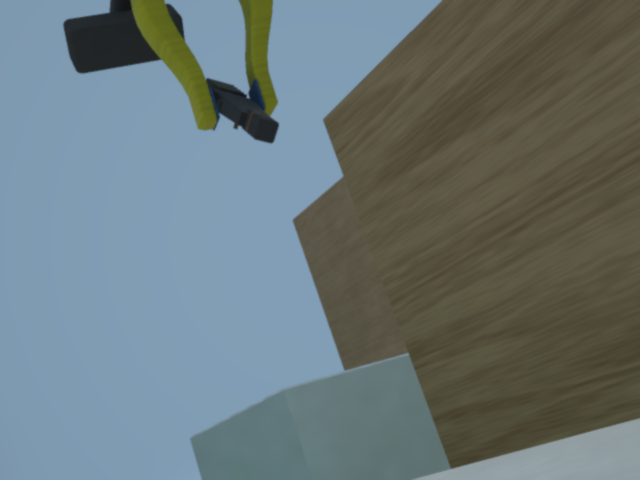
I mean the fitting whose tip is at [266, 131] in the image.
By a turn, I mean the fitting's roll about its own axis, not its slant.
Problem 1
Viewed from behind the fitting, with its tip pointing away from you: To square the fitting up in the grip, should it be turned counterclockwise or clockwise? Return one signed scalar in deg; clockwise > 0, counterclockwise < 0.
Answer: 26
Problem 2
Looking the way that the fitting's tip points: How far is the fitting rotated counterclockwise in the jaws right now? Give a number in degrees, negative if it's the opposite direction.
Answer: 26
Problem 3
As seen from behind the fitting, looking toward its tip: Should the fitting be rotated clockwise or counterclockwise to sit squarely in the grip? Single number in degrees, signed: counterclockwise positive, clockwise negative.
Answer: -26
